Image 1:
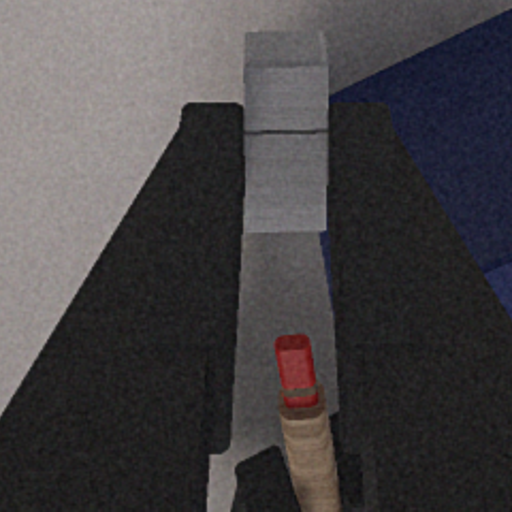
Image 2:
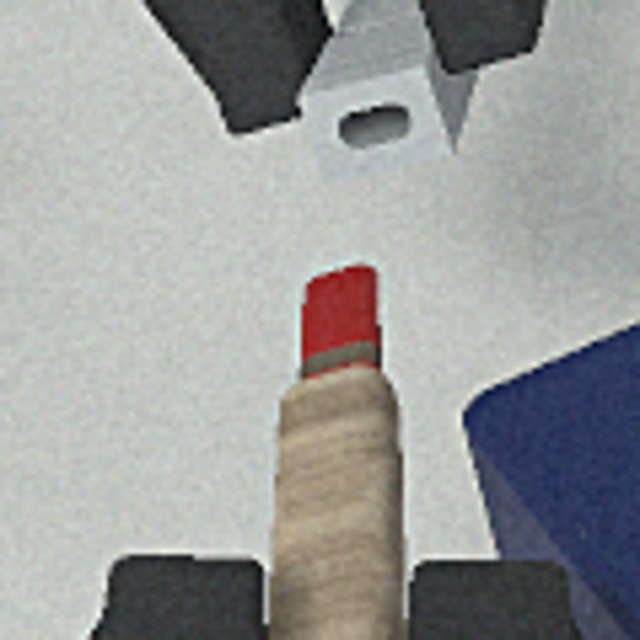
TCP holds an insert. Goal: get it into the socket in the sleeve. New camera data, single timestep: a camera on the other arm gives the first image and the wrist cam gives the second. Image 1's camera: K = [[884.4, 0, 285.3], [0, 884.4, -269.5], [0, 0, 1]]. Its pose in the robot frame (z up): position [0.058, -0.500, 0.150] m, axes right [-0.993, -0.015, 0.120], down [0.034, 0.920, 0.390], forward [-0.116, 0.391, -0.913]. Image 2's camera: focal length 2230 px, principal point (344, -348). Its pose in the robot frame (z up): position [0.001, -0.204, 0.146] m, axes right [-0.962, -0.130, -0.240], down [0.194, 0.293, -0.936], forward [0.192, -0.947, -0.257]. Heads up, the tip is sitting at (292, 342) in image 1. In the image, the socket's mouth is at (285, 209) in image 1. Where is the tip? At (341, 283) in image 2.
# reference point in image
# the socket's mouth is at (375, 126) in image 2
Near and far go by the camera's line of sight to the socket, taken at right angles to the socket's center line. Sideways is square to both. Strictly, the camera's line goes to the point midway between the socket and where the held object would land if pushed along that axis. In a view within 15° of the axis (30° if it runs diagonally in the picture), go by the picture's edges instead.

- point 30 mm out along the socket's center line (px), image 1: (285, 363)
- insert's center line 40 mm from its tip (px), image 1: (314, 476)
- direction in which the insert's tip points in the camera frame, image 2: [0.00, -0.28, 0.96]
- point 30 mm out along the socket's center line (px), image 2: (314, 268)
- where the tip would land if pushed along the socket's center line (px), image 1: (292, 197)
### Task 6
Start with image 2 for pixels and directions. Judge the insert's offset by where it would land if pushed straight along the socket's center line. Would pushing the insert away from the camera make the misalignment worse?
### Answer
Yes
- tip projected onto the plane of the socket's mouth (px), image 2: (394, 146)
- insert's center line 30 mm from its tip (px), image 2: (338, 544)
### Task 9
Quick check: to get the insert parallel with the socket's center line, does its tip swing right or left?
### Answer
right
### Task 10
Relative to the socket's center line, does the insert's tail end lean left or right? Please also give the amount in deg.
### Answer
right, 11°
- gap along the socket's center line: 28 mm
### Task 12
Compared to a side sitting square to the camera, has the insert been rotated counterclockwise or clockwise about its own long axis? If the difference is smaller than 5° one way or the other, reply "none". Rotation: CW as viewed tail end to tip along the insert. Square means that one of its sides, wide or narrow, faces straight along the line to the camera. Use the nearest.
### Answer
counterclockwise
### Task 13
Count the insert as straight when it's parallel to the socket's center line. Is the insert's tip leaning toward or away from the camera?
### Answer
It's leaning toward the camera.
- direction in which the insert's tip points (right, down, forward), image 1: [-0.11, -0.90, -0.42]
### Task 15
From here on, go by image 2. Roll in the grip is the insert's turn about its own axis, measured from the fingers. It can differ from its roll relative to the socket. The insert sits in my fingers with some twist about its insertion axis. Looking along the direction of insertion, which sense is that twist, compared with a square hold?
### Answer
Counterclockwise
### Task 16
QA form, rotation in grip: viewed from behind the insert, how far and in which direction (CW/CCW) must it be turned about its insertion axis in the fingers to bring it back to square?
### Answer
20° CW
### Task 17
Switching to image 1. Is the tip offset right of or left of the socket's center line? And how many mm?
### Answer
right, 1 mm
